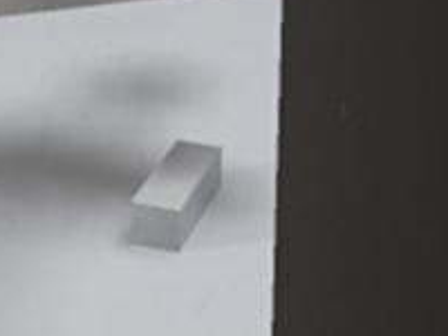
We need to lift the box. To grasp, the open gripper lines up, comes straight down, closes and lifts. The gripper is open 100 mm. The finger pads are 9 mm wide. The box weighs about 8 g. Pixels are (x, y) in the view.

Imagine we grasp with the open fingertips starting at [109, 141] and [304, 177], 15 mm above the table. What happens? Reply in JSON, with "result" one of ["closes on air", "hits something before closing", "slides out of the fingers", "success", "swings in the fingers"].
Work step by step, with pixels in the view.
Way in: clear.
The fingers overlap it by 7 mm from their tips.
Width at the pads: 22 mm
Once gripped, the pads press on it head-on.
Weight: about 8 g
Center of mass: [178, 194], 29 mm horizontally from the middle of where it's gripped
The pads can hold that.
Answer: {"result": "success"}
